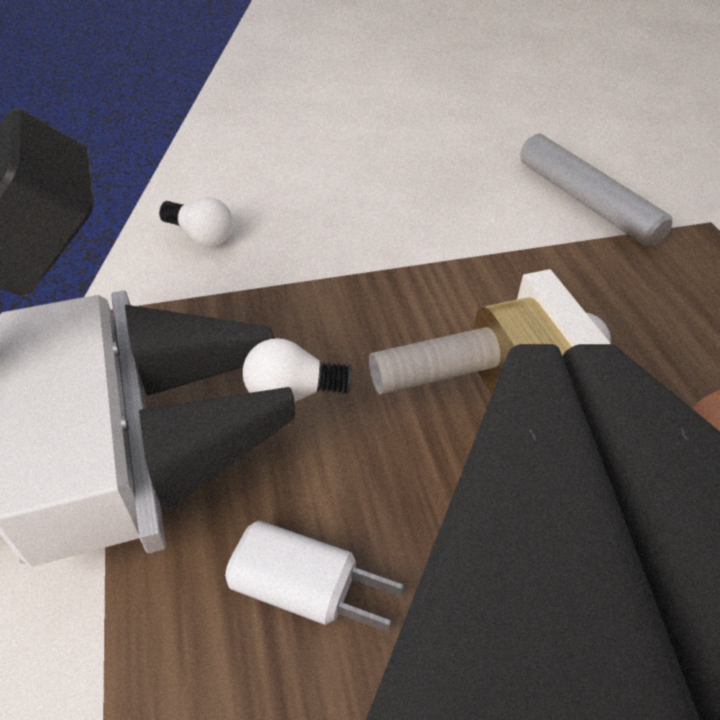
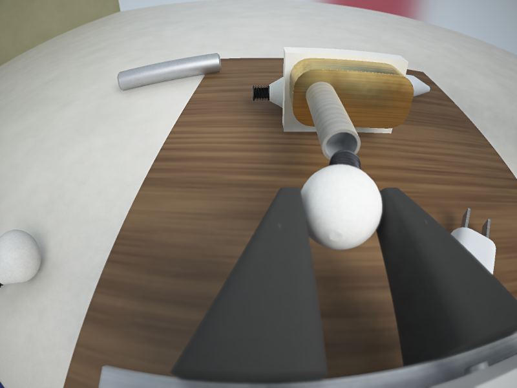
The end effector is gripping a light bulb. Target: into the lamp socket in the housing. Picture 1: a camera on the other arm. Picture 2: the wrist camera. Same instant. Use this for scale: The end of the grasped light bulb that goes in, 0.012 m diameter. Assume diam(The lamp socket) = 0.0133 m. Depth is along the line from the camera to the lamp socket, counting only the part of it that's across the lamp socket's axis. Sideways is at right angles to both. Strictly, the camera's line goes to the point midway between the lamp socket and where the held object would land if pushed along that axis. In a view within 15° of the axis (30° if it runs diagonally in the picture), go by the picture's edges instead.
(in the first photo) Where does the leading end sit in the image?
(349, 379)
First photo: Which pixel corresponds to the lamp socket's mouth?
(375, 373)
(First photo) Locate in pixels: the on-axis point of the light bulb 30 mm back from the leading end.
(269, 371)
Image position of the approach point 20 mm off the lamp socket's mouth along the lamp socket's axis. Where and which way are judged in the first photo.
(324, 385)
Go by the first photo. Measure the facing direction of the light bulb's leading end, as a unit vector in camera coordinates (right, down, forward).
[0.99, 0.10, 0.11]
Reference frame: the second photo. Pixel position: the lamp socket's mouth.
(341, 146)
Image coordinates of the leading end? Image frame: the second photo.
(345, 163)
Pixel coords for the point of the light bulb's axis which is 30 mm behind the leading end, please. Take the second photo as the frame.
(339, 213)
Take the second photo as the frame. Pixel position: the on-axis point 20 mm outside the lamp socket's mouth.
(353, 179)
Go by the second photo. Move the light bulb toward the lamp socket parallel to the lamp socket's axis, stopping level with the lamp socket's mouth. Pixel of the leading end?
(339, 147)
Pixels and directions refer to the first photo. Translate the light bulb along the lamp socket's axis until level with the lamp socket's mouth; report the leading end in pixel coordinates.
(375, 373)
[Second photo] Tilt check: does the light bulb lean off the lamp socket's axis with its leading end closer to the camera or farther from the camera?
farther
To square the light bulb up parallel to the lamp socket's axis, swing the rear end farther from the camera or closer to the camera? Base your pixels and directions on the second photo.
farther
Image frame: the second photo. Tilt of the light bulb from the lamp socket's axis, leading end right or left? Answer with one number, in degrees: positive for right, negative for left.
12
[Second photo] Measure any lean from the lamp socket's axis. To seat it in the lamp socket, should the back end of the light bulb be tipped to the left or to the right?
right
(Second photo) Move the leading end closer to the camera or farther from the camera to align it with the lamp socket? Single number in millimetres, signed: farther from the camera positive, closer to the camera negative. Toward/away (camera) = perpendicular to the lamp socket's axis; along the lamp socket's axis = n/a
-0.2
